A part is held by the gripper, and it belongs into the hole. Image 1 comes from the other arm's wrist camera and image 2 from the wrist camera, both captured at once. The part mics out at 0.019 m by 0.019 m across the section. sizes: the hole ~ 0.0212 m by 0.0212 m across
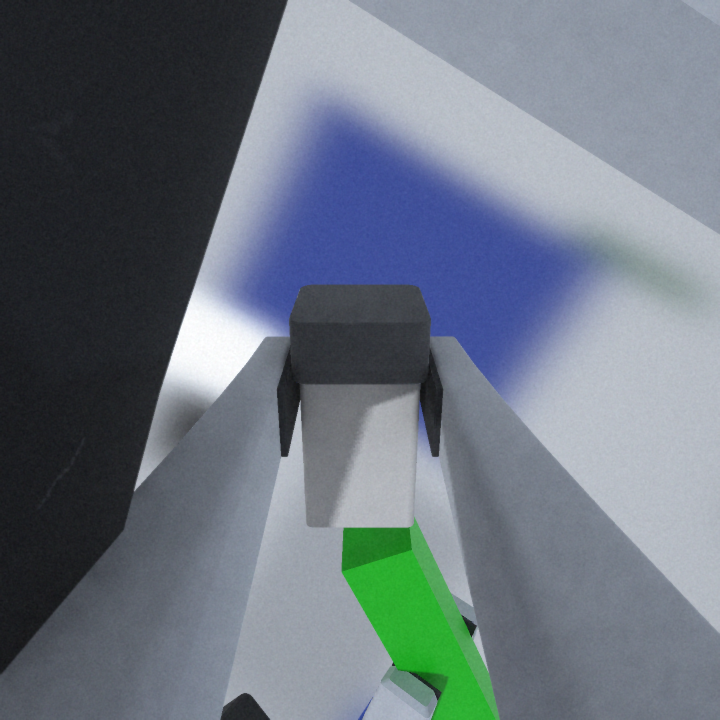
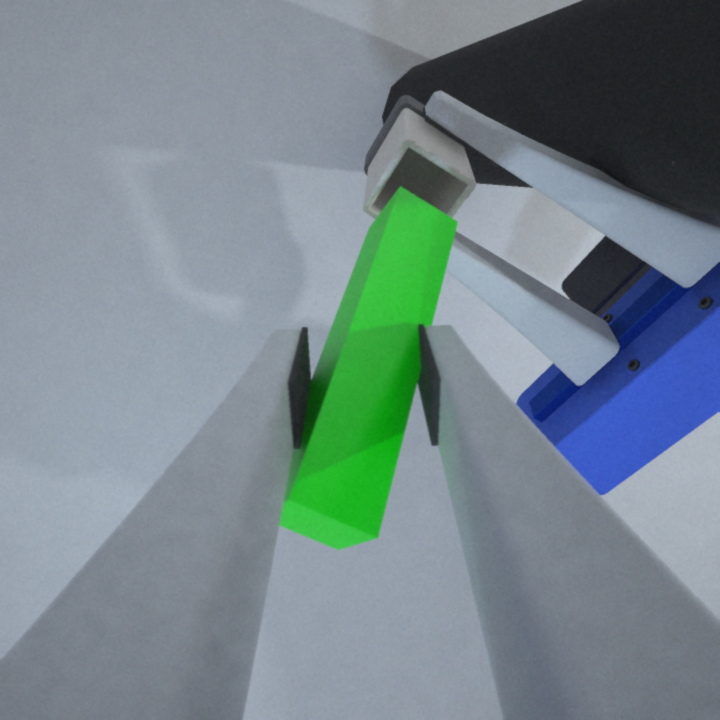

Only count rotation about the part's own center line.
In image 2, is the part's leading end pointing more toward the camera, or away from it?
away
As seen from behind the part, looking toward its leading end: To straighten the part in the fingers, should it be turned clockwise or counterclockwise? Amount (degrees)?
counterclockwise, 28°
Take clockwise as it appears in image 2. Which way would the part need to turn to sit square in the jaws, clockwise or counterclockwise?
counterclockwise
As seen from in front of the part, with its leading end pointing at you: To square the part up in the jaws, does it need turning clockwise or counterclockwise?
clockwise
